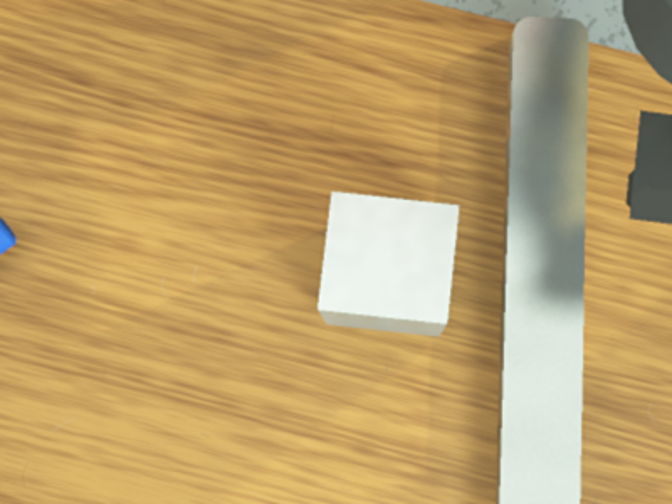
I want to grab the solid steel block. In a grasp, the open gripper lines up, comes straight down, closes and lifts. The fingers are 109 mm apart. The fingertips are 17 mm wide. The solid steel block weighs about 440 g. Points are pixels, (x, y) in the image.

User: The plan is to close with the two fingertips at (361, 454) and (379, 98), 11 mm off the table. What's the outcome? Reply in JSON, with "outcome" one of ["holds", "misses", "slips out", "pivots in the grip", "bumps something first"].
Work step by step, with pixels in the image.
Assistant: Way in: clear.
The fingers overlap it by 38 mm from their tips.
Width at the pads: 33 mm
Once gripped, the pads press on it head-on.
Weight: about 440 g
Center of mass: (388, 268), 5 mm horizontally from the middle of where it's gripped
The pads can hold that.
Answer: {"outcome": "holds"}
